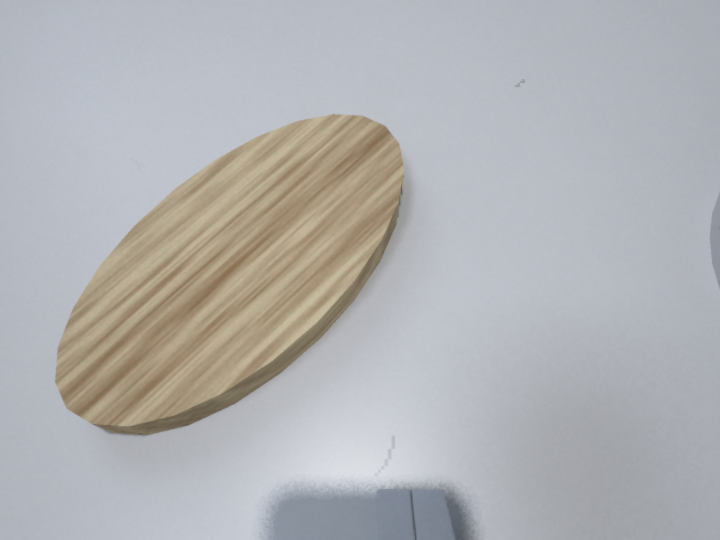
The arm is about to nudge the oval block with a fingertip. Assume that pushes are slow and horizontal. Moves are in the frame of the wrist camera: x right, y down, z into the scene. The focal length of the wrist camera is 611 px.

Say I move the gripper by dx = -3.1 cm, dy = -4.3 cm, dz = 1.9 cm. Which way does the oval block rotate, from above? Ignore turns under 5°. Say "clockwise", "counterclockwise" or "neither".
neither
